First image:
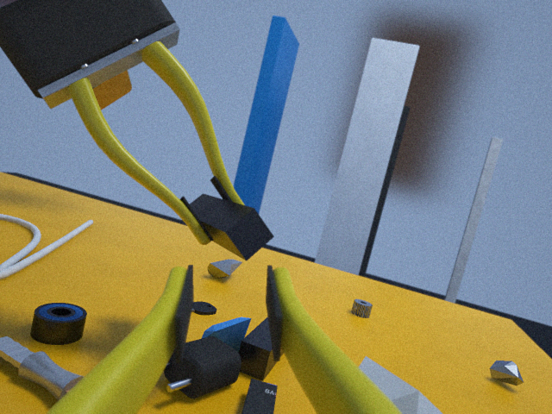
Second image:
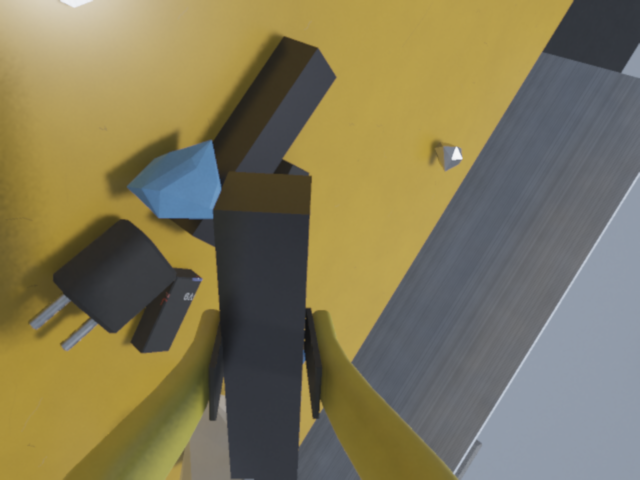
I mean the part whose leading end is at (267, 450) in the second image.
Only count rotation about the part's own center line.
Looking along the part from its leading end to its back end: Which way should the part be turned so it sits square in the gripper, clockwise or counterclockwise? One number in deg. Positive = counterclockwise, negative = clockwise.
-5
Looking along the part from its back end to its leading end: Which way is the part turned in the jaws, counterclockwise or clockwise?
clockwise
